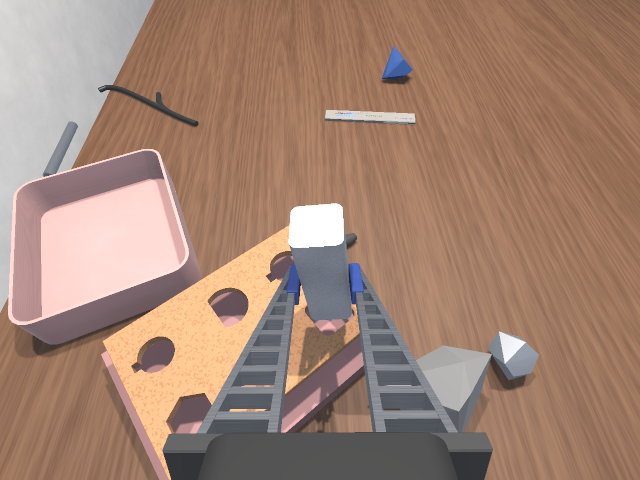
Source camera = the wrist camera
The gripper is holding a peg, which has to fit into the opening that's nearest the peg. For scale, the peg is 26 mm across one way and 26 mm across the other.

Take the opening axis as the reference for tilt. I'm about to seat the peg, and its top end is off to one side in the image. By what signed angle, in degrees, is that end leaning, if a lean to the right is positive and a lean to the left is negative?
-5°
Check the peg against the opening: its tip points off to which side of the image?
Right
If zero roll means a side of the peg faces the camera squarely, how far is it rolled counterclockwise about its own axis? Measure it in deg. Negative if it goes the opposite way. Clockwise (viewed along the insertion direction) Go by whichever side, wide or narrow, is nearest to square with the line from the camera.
-9
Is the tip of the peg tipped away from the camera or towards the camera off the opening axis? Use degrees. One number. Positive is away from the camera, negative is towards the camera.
-1
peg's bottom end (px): (330,300)
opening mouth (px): (329,311)
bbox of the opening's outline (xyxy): [302, 287, 357, 338]
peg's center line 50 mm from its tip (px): (322,256)
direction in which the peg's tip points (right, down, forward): [0.11, 0.60, 0.79]
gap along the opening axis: 17.1 mm
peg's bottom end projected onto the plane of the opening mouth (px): (330,312)
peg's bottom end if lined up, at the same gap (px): (329,300)
